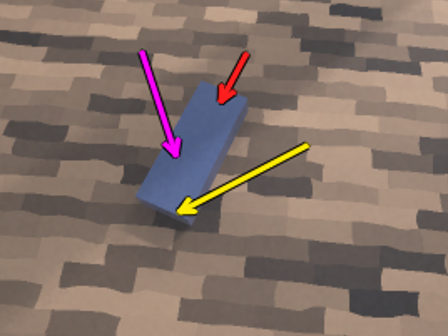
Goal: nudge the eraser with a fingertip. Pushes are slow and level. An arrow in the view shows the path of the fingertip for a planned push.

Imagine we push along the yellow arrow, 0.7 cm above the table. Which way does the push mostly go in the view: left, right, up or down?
left

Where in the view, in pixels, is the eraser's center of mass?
(196, 149)

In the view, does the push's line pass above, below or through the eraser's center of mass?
Below it

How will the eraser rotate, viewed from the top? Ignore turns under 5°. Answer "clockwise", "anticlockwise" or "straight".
clockwise
